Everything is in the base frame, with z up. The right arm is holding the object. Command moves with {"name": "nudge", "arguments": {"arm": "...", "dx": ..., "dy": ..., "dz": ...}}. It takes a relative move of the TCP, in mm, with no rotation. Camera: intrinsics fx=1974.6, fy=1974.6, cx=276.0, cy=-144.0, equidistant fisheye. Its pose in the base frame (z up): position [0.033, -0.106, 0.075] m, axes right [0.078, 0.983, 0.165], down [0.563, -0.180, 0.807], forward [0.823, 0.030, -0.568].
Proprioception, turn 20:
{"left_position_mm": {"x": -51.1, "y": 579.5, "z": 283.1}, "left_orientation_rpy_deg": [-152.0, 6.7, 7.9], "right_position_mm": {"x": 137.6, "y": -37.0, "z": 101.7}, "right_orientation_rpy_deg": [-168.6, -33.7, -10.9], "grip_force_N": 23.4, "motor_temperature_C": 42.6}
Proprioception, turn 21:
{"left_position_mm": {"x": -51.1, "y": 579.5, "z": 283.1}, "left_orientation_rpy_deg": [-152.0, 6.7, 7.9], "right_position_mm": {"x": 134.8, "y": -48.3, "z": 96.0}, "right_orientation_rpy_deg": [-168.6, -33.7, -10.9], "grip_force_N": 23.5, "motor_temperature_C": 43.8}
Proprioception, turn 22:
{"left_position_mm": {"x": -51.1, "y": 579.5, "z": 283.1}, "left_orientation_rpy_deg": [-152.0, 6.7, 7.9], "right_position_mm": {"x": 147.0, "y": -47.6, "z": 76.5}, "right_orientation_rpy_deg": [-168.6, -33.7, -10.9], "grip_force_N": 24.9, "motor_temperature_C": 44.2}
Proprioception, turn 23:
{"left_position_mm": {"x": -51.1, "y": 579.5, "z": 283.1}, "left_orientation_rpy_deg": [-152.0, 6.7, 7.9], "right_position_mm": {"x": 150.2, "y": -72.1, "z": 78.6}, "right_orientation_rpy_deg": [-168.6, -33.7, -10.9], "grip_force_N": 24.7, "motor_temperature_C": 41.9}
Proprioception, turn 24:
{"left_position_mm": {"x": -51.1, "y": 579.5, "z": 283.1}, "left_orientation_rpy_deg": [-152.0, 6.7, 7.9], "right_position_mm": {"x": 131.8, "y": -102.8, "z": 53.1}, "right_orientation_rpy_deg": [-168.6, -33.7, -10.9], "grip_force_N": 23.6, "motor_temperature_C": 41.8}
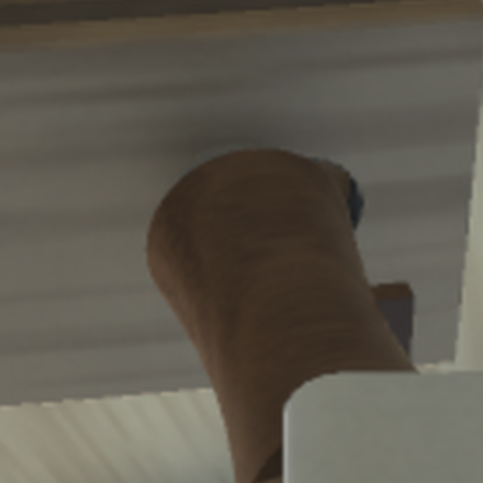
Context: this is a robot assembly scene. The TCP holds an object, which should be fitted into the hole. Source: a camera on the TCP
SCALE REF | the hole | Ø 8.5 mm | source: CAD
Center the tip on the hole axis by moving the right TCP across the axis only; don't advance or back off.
{"name": "nudge", "arguments": {"arm": "right", "dx": 3.7, "dy": 4.8, "dz": 1.6}}
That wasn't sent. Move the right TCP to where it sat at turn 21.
{"name": "nudge", "arguments": {"arm": "right", "dx": 3.0, "dy": 54.5, "dz": 42.9}}
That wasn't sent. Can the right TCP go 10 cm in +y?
{"name": "nudge", "arguments": {"arm": "right", "dx": 0.0, "dy": 100.0, "dz": 0.0}}
